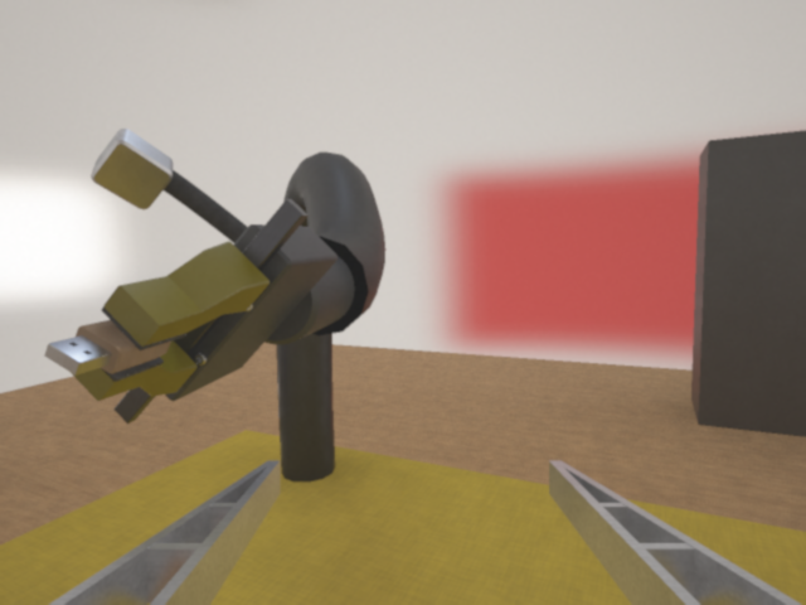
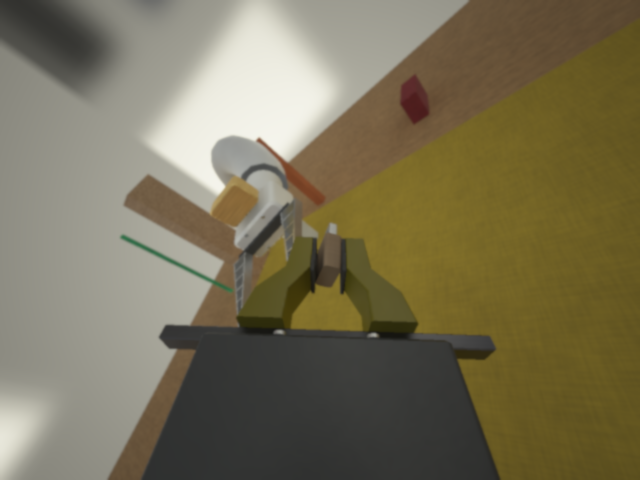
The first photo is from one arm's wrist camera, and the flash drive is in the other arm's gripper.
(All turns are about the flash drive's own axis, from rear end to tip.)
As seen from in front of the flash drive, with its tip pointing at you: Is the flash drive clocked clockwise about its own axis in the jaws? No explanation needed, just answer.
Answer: no
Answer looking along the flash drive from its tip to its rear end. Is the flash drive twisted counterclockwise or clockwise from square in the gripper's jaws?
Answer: counterclockwise
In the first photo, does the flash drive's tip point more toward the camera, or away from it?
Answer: toward
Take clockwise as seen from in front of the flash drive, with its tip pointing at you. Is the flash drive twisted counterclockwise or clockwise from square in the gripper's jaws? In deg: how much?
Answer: counterclockwise, 17 degrees
